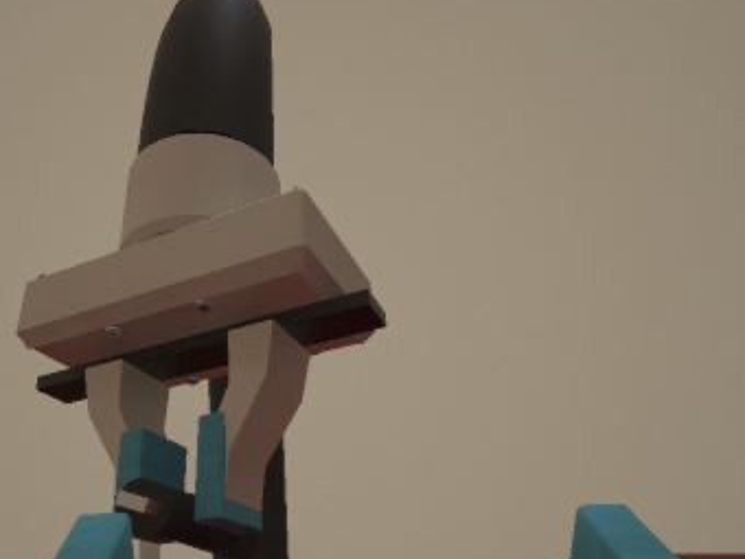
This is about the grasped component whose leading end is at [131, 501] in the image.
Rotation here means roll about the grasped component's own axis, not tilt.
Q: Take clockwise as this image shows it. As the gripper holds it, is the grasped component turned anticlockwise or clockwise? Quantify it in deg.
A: Clockwise, 19°
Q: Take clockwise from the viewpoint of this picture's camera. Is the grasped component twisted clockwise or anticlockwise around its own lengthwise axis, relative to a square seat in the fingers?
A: Clockwise
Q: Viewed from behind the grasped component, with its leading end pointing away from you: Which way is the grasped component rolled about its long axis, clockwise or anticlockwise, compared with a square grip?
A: Anticlockwise
